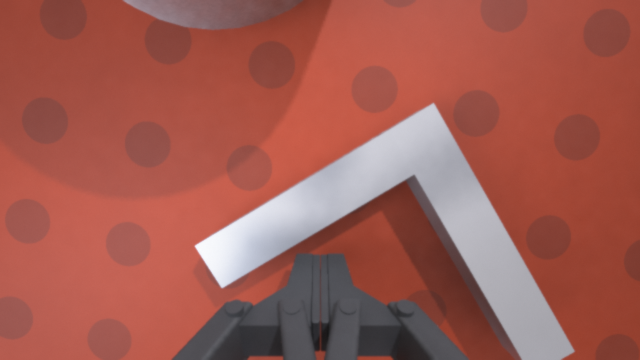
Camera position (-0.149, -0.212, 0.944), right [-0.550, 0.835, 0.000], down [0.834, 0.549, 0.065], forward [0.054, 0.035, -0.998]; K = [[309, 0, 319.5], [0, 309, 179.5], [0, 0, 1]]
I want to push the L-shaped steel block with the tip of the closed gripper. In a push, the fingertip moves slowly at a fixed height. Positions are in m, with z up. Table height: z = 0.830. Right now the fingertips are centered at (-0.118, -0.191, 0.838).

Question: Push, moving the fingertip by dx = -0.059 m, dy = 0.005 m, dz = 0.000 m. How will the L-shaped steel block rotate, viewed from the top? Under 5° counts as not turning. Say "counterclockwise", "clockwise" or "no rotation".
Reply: clockwise
